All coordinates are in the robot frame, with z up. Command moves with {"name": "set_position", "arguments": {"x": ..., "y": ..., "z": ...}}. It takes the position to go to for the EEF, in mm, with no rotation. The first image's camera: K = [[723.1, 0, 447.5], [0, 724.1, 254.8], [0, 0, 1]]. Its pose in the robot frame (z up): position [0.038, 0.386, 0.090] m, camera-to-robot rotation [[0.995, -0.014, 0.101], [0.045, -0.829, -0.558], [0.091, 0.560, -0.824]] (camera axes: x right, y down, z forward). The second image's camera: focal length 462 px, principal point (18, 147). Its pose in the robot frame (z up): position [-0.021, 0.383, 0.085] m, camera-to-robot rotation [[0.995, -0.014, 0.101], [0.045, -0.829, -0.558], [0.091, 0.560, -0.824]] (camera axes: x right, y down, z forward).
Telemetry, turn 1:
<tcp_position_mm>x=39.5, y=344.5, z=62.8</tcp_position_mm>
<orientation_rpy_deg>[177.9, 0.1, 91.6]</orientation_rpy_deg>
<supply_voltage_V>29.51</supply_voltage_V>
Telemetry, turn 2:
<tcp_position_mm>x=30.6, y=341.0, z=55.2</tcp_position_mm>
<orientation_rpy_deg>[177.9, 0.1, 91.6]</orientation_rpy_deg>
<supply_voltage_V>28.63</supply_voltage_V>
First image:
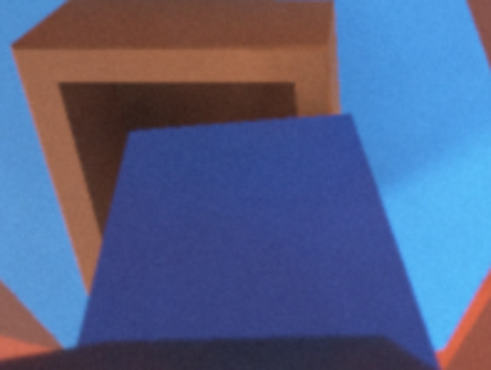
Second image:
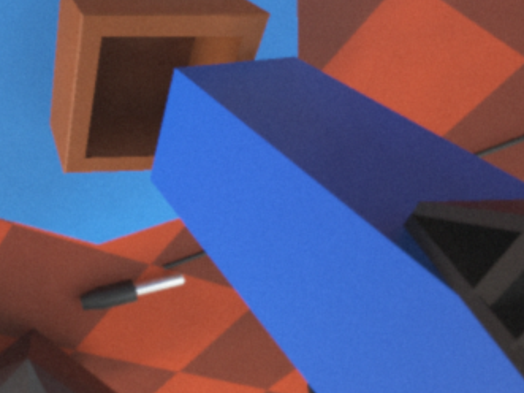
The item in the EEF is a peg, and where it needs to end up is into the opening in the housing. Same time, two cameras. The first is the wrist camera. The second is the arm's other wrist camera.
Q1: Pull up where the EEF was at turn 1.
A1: x=39.5, y=344.5, z=62.8

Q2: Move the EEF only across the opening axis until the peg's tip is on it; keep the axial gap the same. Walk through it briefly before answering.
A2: Now at x=30.6, y=341.0, z=55.2
Move by x=-8.5, y=-0.2, z=0.0
x: 30.6 - 8.5 = 22.1
y: 341.0 - 0.2 = 340.8
z: 55.2 + 0.0 = 55.2
So: {"name": "set_position", "arguments": {"x": 22.1, "y": 340.8, "z": 55.2}}

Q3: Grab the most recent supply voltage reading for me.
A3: 28.63 V
